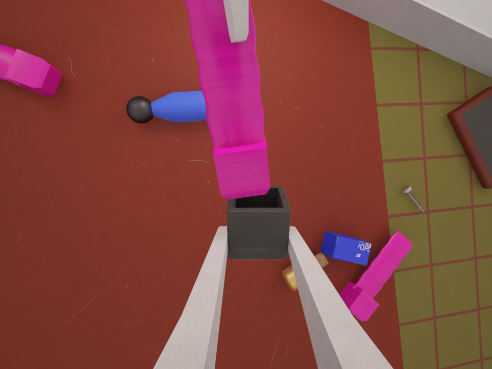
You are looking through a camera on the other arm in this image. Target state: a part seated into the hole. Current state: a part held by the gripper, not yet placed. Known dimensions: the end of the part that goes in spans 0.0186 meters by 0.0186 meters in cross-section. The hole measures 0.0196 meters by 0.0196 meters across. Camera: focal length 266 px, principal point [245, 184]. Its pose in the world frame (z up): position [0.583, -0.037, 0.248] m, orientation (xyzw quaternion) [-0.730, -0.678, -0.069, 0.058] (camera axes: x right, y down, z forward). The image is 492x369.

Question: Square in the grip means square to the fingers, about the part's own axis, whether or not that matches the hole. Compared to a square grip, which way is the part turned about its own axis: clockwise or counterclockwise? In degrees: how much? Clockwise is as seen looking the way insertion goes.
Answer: clockwise, 21 deg

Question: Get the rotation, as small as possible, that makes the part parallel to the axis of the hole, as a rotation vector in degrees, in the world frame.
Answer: [-3, -1, -7]

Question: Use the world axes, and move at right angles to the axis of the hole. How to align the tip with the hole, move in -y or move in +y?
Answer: +y

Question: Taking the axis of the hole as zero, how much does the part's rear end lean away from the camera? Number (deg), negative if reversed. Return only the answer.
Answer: -2

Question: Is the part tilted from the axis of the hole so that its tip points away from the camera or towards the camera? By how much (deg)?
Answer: away, 2 deg

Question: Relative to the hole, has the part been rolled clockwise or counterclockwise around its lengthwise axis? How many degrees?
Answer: counterclockwise, 2 deg

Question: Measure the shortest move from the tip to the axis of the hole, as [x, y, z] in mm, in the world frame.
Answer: [-1.0, 5.7, -2.4]

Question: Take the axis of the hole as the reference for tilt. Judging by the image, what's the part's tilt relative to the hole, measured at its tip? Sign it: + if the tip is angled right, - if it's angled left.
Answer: 7°

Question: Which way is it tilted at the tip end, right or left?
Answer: right

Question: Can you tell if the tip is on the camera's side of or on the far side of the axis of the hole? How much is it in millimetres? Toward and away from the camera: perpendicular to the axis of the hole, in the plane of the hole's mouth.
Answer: camera's side, 3.8 mm

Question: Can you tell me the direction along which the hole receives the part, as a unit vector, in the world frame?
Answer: [0.93, 0.00, -0.37]
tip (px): [245, 188]
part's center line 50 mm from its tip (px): [225, 52]
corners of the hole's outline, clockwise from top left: [235, 187], [278, 187], [283, 207], [233, 207]
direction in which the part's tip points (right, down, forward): [0.13, 0.90, 0.42]
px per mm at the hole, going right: 2.3
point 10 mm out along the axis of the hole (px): [258, 175]
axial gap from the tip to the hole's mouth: 5.6 mm
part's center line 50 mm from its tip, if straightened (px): [245, 51]
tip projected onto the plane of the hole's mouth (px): [245, 200]
